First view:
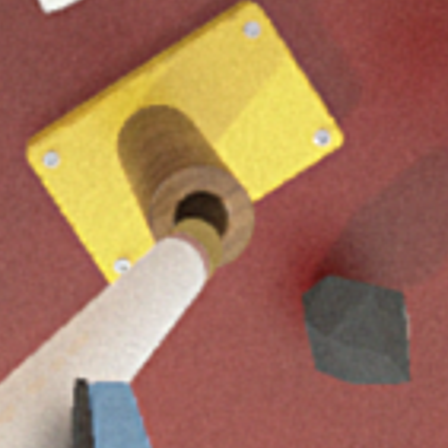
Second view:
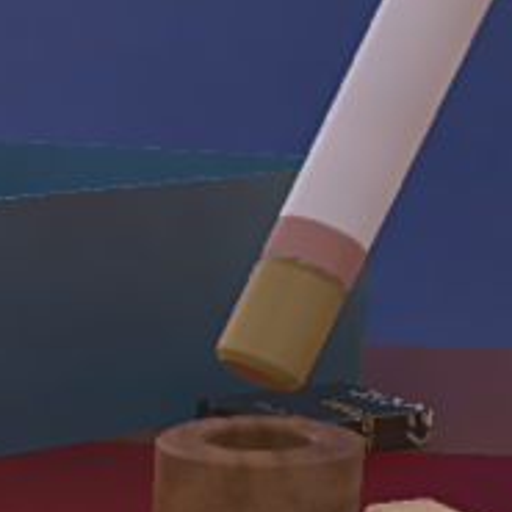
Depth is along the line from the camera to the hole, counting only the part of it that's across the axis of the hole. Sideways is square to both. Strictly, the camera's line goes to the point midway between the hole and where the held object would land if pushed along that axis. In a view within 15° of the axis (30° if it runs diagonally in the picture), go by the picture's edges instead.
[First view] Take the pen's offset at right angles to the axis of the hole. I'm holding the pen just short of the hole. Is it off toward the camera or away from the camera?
It's off away from the camera.
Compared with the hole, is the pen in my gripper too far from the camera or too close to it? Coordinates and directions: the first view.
It's too far from the camera.
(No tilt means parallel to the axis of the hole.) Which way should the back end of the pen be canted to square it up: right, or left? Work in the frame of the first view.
It should be canted right.
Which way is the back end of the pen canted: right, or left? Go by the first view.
It's canted left.
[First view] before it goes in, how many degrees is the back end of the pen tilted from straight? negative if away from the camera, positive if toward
+24°
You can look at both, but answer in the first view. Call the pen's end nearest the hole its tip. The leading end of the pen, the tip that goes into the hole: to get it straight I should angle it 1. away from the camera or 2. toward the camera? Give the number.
2
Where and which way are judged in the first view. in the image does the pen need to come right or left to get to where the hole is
right
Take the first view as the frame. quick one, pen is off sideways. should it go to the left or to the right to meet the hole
to the right
